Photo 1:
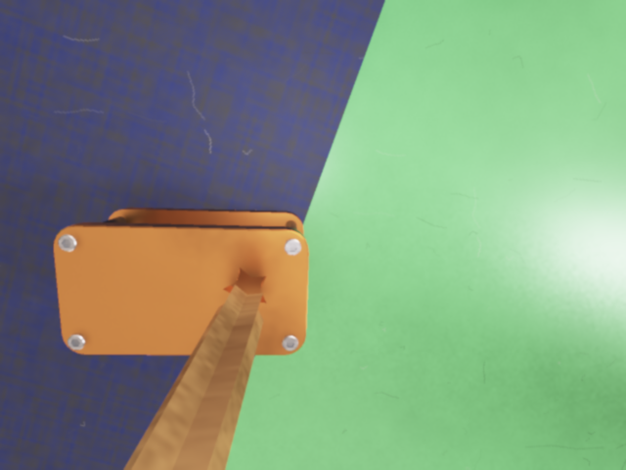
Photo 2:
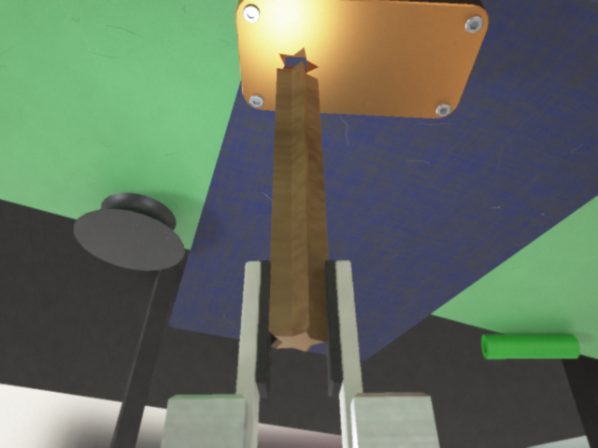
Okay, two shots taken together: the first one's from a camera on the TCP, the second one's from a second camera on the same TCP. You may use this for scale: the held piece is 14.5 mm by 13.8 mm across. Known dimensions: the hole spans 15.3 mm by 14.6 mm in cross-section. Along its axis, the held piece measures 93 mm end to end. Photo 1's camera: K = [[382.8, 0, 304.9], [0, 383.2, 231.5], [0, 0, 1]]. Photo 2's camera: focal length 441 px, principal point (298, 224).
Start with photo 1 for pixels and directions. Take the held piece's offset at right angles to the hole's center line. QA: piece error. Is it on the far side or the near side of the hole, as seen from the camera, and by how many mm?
Far side, 1.8 mm
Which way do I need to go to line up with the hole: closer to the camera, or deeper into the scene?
Closer to the camera.
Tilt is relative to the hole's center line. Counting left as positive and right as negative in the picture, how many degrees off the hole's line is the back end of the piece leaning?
2.9°
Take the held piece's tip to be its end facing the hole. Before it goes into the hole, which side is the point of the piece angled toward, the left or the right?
It's angled toward the right.
